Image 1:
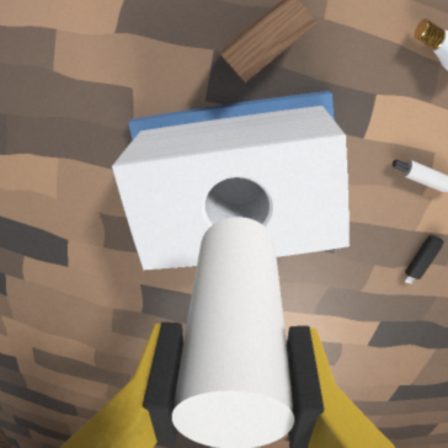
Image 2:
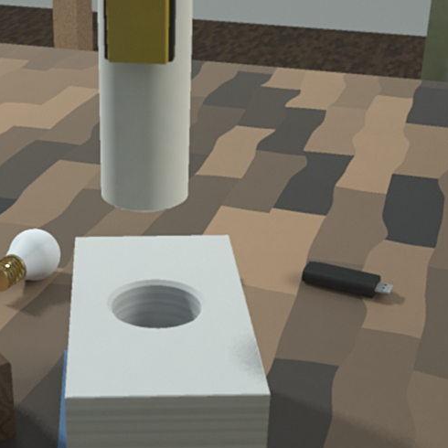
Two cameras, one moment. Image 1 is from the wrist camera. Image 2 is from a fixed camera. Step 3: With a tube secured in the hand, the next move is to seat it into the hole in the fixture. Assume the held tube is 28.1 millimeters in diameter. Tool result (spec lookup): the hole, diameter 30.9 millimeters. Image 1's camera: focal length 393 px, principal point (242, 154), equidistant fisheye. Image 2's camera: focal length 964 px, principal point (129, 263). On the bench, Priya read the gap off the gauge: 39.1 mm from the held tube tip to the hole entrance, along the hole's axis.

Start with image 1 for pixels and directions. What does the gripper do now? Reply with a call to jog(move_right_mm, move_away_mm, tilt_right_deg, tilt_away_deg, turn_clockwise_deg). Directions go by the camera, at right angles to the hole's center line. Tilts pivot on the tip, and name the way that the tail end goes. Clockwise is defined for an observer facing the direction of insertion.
jog(-0.7, 4.2, 0, 0, 0)
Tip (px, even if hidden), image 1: (237, 247)
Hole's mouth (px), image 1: (237, 208)
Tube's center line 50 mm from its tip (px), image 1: (234, 347)
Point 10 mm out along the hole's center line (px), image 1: (236, 219)
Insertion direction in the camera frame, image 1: [0.00, -0.35, 0.94]
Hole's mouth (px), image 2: (156, 302)
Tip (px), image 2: (144, 196)
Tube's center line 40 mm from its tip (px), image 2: (144, 75)
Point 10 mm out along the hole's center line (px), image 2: (156, 277)
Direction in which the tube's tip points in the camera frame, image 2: [0.00, 0.89, 0.46]
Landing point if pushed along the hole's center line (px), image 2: (144, 300)
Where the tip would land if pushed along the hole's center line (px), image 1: (238, 200)
